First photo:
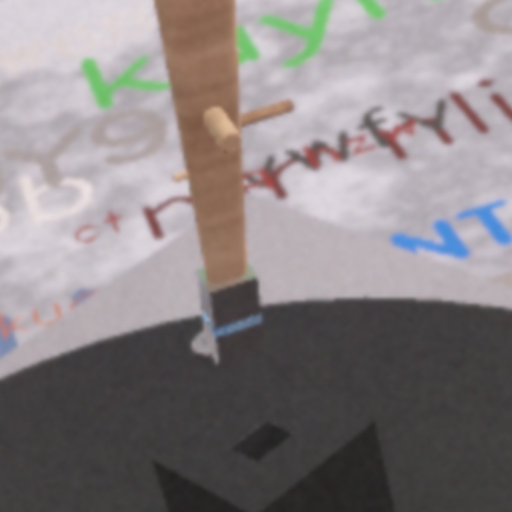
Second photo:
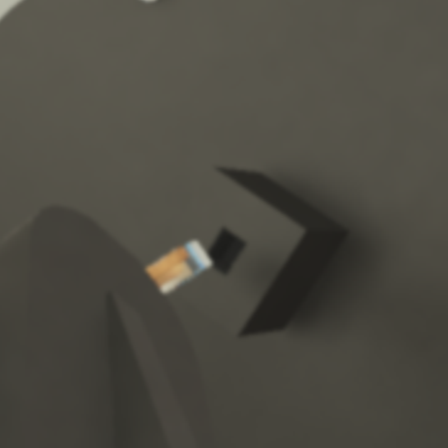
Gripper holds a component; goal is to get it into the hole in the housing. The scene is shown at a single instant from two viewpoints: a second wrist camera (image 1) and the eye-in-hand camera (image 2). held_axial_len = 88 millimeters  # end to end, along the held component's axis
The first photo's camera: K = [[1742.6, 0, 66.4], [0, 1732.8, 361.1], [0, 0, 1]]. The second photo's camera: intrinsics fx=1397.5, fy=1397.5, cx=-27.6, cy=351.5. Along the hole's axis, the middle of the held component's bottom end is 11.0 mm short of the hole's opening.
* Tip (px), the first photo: [235, 349]
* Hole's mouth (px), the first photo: [261, 440]
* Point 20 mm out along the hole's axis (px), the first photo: [210, 254]
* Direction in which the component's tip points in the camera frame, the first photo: [0.15, 0.71, 0.69]
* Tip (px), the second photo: [189, 262]
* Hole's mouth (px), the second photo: [224, 251]
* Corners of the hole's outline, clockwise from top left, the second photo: [223, 227], [245, 243], [225, 275], [203, 259]
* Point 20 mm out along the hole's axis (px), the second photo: [150, 252]
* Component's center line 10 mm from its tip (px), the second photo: [164, 273]
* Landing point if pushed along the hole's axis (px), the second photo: [227, 261]
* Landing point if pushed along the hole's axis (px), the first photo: [262, 448]
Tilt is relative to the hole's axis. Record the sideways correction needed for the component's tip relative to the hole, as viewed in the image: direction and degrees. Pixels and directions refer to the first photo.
Right, 6°
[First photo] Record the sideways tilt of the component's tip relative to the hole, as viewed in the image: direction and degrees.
Left, 6°
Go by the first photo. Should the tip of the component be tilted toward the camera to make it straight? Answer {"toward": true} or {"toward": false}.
{"toward": true}
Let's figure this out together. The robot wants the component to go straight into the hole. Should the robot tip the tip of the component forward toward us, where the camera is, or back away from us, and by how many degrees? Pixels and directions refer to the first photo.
Forward toward us, 9 degrees.
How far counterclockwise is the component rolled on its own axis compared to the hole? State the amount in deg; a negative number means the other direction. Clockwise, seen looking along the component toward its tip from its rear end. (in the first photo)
-23
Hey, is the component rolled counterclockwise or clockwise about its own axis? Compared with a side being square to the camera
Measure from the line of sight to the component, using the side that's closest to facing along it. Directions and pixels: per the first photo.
Counterclockwise
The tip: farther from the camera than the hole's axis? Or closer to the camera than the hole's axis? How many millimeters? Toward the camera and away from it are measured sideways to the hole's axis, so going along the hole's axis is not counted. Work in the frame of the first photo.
Closer, 1 mm
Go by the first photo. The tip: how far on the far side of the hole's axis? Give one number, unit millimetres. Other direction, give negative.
-1
